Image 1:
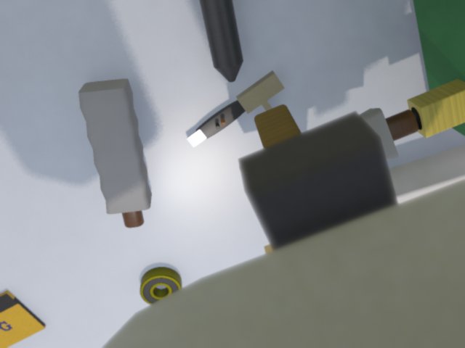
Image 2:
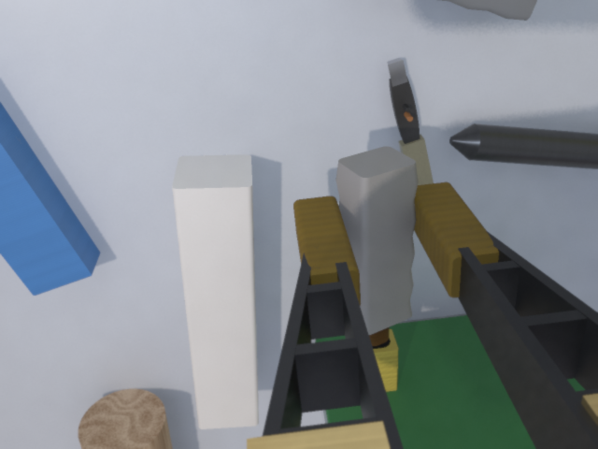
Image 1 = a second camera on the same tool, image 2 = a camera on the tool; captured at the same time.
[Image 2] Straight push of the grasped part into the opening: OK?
No. Twist the grasped part 21.4 deg clockwise, as seen from its back end. Then slide it straight in.
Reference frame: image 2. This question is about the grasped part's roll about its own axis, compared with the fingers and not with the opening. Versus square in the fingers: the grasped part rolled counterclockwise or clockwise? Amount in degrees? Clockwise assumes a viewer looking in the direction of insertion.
22.0 deg counterclockwise
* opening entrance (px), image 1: (416, 118)
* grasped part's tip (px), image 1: (413, 120)
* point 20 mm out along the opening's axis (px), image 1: (353, 144)
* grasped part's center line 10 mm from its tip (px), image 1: (381, 133)
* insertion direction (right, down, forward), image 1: [0.92, -0.38, -0.08]
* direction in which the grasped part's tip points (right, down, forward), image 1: [0.92, -0.37, -0.08]
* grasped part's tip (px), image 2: (376, 338)
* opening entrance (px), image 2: (376, 341)
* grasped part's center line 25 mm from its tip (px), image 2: (376, 264)
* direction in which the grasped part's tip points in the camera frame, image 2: [0.07, 0.86, 0.51]
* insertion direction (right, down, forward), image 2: [0.08, 0.85, 0.52]
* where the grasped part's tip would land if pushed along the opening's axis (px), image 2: (376, 341)
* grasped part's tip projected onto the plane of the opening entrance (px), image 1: (416, 118)
